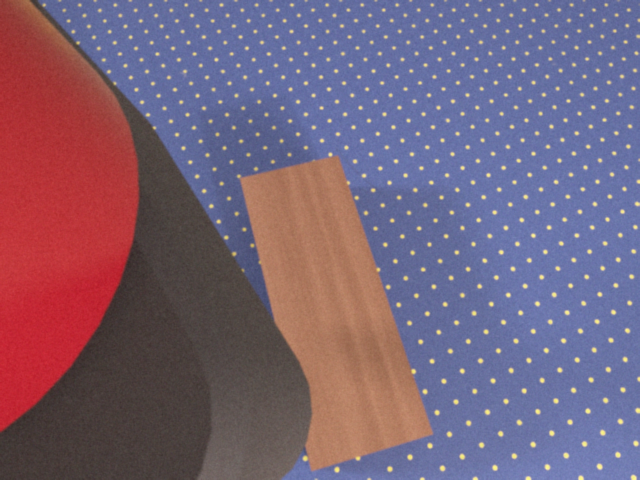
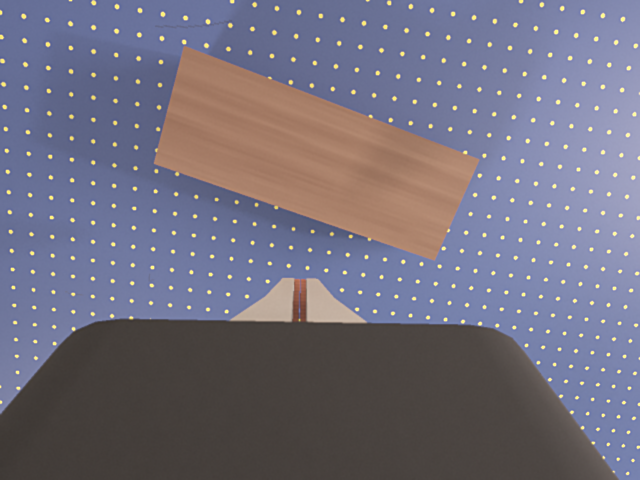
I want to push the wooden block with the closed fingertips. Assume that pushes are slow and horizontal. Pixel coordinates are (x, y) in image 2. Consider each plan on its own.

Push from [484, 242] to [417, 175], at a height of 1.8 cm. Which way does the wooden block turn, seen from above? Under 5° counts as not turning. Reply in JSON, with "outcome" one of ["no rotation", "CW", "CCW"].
{"outcome": "CCW"}

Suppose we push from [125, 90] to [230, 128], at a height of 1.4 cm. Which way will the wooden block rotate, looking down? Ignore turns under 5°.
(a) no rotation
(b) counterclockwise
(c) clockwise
a

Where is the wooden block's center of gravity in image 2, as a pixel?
[317, 159]

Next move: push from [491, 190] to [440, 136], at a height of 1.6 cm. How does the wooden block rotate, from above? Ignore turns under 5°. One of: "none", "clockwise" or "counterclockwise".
counterclockwise

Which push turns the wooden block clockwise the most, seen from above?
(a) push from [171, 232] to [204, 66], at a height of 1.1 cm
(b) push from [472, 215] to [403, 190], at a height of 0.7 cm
(a)

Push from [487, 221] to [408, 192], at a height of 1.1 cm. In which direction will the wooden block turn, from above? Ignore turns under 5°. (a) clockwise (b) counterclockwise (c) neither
c

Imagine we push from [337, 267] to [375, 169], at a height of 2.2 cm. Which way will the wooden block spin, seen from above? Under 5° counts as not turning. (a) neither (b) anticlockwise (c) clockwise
b

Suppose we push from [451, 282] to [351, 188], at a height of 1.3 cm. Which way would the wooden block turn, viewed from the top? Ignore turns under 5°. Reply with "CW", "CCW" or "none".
none
